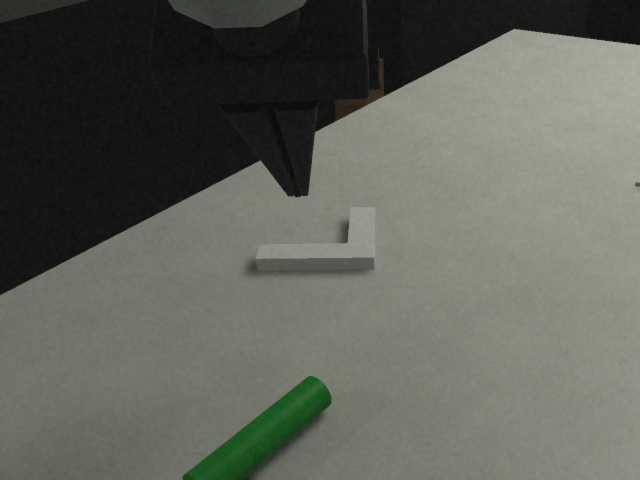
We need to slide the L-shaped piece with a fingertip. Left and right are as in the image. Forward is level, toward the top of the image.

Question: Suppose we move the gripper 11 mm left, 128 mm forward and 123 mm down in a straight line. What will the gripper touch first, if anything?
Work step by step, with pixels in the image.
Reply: Path of the gripper's tip: (298, 187) to (300, 244)
Height above the table: 130 mm to 7 mm
After 164 mm, a finger hits the L-shaped piece at (301, 248).
Answer: The L-shaped piece
